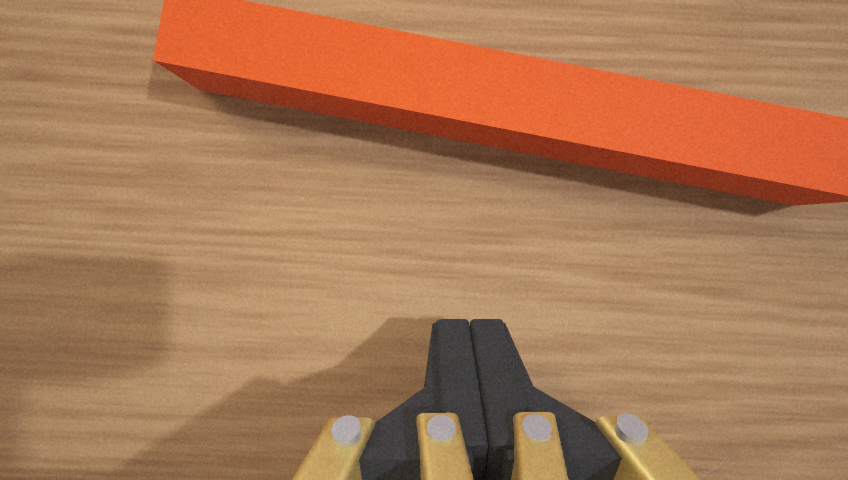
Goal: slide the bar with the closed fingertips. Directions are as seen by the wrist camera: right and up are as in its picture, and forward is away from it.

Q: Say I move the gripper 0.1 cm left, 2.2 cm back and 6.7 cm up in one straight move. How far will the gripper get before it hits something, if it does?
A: All the way

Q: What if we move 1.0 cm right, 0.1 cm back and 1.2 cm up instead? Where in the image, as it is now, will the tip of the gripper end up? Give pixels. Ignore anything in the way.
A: (511, 296)

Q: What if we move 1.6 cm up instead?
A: (467, 278)
